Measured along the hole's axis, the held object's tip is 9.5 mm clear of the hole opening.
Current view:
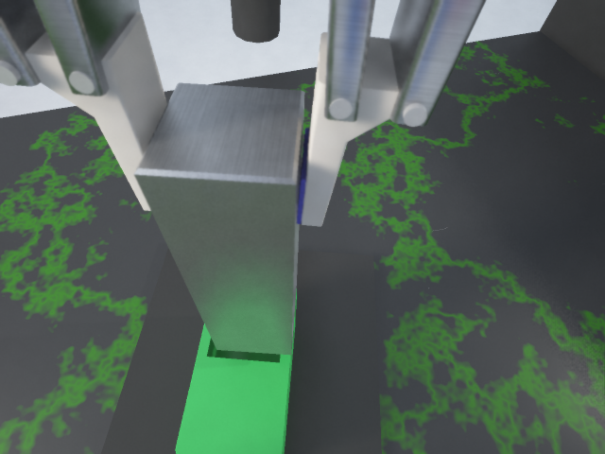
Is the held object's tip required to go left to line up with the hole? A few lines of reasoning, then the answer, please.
Leading end at [259, 317], hole at [248, 323]
Gap along the axis ≈ 9.5 mm
Pushed straight in, it lands at [260, 323]
Its miss has a component of 11.2 px right
Scale that way ≈ 1.84 px/mm
Offset = 11.2 / 1.84 = 6.1 mm
So: yes
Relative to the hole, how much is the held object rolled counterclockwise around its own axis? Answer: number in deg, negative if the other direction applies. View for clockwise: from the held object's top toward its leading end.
1
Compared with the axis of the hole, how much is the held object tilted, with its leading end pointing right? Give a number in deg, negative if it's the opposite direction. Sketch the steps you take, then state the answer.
Leading end at [259, 317]
50 mm back along its center line: [251, 270]
If it were straight, that would be at [250, 276]
The difference has a component of 2.2 px right
At about 2.41 px/mm, that's 2.2 / 2.41 = 0.9 mm
Its top leans asin(0.9 / 50) = 1° that way, so its leading end points left
So: -1
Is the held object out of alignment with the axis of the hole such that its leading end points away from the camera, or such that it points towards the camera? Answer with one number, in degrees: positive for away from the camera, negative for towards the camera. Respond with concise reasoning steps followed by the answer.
Leading end at [259, 317]
50 mm back along its center line: [251, 270]
If it were straight, that would be at [250, 276]
The difference has a component of 5.7 px away from the camera
At about 2.13 px/mm, that's 5.7 / 2.13 = 2.7 mm
Its top leans asin(2.7 / 50) = 3° that way, so its leading end points towards the camera
So: -3
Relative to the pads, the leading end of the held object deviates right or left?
right
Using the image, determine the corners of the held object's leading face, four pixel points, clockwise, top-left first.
[231, 285], [294, 290], [289, 353], [219, 348]
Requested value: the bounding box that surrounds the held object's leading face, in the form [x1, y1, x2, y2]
[219, 285, 294, 353]
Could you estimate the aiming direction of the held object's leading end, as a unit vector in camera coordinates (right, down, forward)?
[-0.03, 0.60, 0.80]
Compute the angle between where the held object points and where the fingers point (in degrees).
3
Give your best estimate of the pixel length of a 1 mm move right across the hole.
1.8
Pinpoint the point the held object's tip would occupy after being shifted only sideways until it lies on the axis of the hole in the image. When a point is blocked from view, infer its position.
[247, 317]
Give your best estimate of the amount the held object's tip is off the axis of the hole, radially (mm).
6.3
